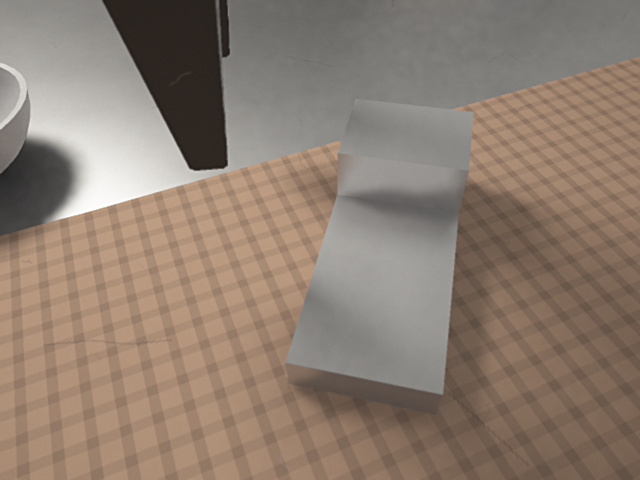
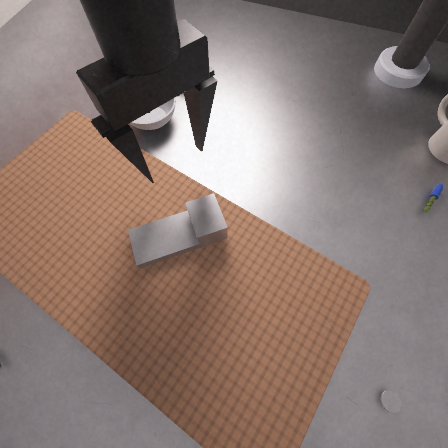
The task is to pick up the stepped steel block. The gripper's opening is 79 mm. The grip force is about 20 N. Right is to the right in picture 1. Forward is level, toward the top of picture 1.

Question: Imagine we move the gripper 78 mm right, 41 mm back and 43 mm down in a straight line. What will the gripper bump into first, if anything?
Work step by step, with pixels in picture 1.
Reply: Path of the gripper's tip: (212, 106) to (399, 244)
Height above the table: 52 mm to 9 mm
After 68 mm, a finger hits the stepped steel block at (351, 113).
Answer: The stepped steel block
